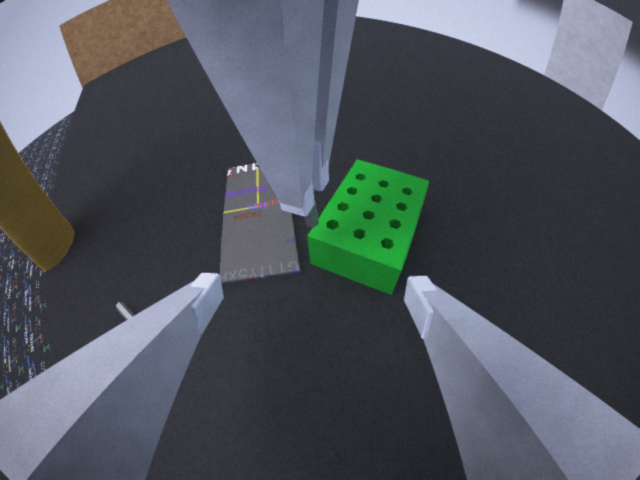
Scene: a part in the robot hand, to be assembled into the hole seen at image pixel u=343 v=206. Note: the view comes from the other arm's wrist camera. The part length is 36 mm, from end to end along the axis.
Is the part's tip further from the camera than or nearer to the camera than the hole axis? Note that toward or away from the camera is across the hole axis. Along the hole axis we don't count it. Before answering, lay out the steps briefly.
Tip at [312, 222], hole at [343, 206]
Gap along the axis ≈ 13.5 mm
Pushed straight in, it lands at [314, 239]
Its miss has a component of 32.5 px nearer to the camera
Scale that way ≈ 1.39 px/mm
Offset = 32.5 / 1.39 = 23.4 mm
Answer: nearer
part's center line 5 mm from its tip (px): [311, 216]
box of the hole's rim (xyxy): [337, 202, 349, 211]
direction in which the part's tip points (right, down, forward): [0.12, 0.58, 0.80]
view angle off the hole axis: 44 deg
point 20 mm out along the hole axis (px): [343, 180]
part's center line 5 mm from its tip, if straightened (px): [312, 215]
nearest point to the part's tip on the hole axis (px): [343, 189]
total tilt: 5 deg
